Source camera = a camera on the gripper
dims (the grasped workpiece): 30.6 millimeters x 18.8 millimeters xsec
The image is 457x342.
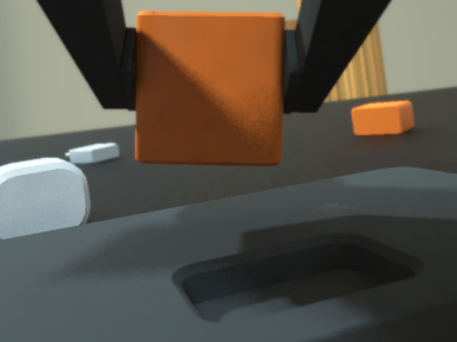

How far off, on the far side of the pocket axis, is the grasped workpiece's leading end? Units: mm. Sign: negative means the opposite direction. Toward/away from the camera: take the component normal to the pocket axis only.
+29.0
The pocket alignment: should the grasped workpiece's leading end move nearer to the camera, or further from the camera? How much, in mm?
29.0 mm nearer
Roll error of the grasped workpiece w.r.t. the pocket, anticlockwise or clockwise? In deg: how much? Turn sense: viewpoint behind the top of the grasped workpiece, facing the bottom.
18° clockwise
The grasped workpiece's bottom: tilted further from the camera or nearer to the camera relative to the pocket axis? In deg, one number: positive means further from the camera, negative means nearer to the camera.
+4
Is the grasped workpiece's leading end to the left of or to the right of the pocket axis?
Left
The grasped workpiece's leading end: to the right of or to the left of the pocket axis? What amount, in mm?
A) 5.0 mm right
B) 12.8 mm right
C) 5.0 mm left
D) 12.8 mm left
D
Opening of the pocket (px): [291, 269]
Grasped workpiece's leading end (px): [208, 156]
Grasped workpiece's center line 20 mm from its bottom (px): [209, 66]
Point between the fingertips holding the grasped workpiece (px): [209, 91]
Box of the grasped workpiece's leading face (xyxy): [137, 147, 279, 166]
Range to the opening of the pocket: 8.6 cm
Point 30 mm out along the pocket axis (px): [268, 83]
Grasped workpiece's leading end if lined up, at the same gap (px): [279, 172]
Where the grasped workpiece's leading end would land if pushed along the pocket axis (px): [216, 226]
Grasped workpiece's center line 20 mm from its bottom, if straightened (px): [197, 67]
